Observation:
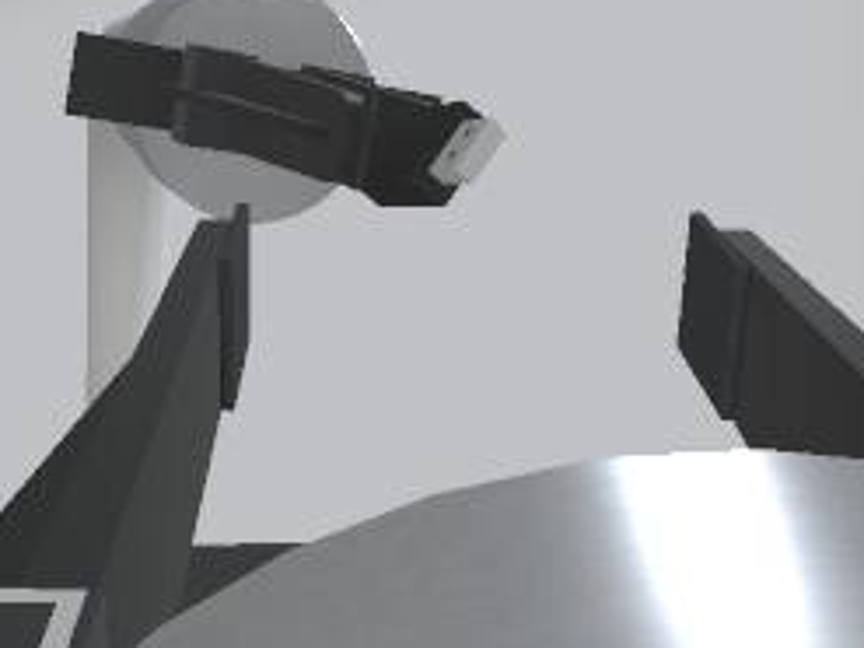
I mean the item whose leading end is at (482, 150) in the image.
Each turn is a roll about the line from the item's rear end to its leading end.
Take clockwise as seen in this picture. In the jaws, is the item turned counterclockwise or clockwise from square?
clockwise

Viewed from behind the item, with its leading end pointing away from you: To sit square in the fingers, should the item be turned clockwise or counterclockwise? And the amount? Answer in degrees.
clockwise, 30°

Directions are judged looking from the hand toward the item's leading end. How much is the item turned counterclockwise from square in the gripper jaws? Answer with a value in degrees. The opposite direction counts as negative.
+30

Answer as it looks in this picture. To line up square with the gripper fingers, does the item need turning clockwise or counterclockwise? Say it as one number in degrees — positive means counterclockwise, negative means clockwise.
+30
